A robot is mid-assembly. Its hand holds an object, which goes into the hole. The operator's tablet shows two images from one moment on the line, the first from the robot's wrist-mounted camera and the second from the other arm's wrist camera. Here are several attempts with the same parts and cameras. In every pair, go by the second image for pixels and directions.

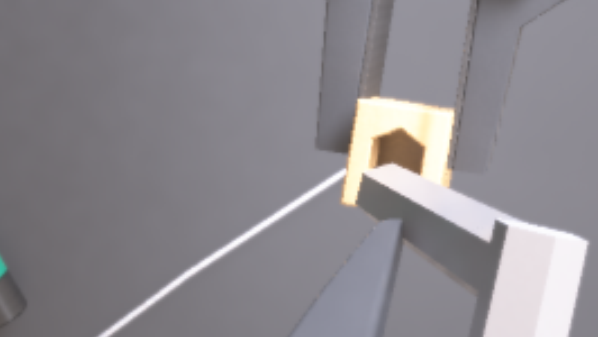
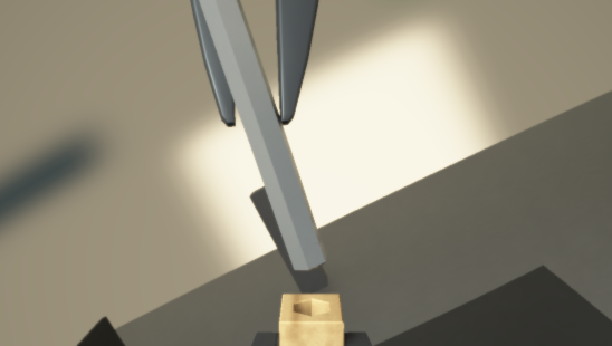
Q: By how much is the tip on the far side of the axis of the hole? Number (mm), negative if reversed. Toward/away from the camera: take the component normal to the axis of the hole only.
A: 4
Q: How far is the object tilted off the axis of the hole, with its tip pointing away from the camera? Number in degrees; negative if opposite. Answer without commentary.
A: 1
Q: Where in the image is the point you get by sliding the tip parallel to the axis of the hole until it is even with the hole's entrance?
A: (311, 299)

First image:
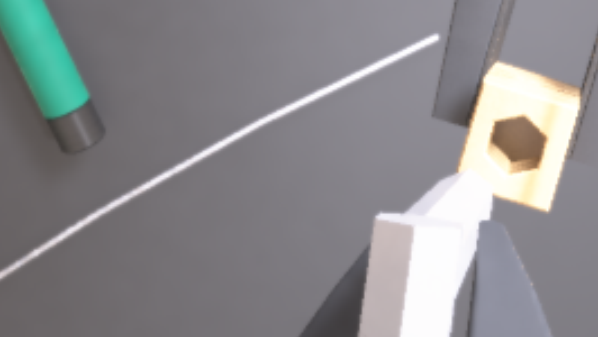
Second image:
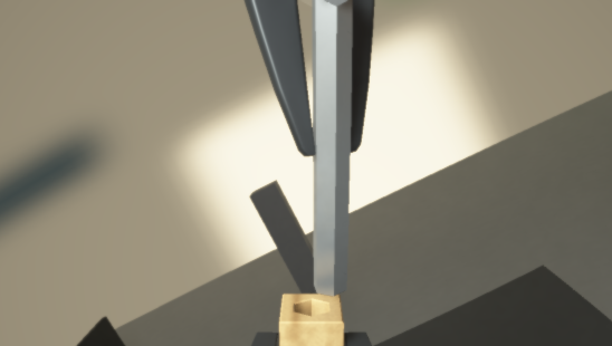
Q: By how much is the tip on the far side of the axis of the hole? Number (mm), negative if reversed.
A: 10
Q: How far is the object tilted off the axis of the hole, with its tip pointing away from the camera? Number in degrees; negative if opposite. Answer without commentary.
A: 8
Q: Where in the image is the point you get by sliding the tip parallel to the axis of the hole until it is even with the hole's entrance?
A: (330, 291)

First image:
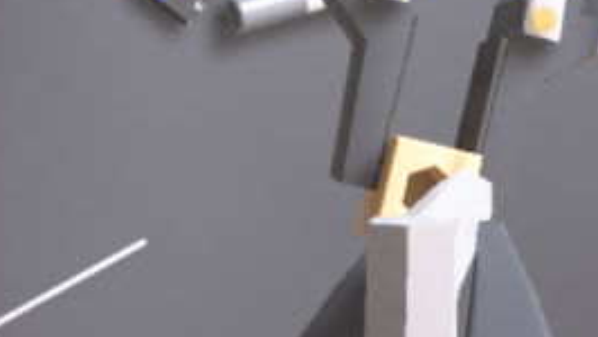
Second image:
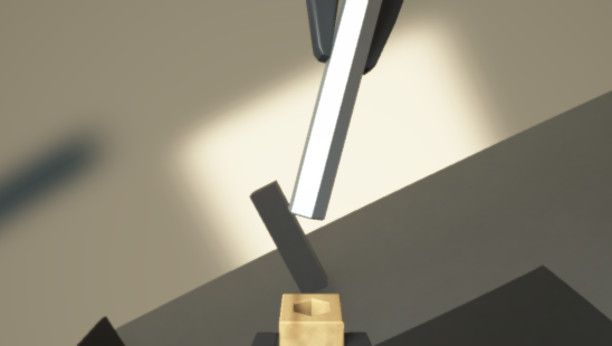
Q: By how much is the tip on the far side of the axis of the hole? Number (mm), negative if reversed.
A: 0
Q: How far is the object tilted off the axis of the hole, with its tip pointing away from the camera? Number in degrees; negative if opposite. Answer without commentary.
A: -9
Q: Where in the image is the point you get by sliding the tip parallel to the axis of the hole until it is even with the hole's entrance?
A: (306, 306)

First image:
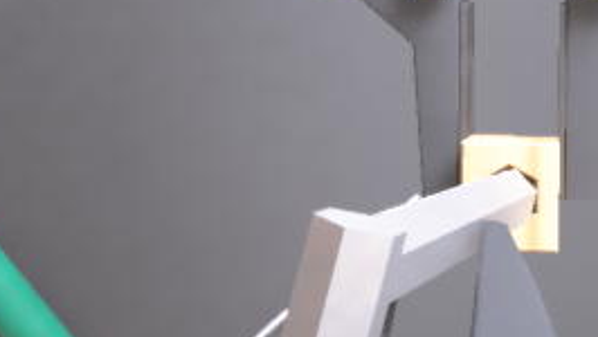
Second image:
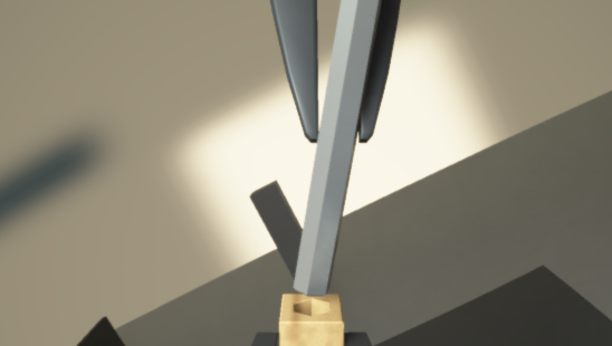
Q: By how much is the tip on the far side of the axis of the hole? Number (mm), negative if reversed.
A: 0
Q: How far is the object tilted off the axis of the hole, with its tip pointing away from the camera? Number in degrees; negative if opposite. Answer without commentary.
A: 0
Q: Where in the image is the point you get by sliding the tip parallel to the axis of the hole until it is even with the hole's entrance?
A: (311, 307)

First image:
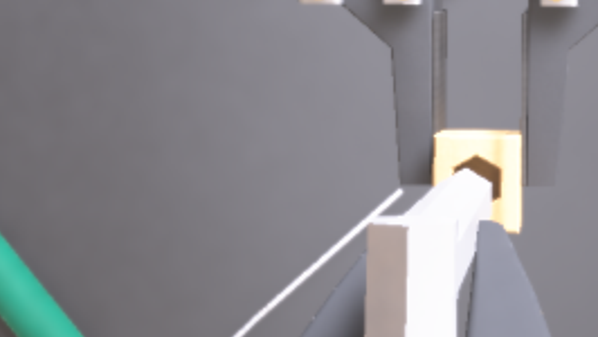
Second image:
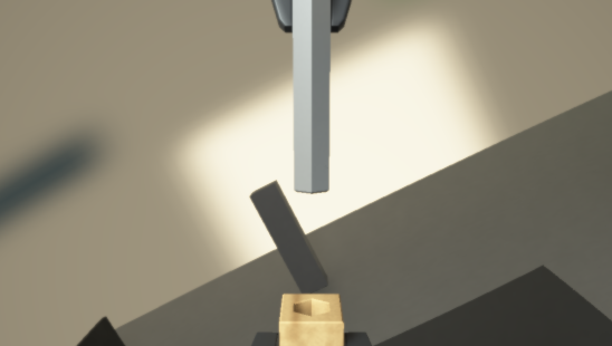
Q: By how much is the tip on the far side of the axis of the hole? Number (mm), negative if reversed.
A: 0
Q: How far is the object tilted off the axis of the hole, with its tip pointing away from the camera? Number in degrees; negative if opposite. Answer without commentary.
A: 0
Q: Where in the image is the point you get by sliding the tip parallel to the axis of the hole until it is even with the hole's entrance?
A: (311, 307)
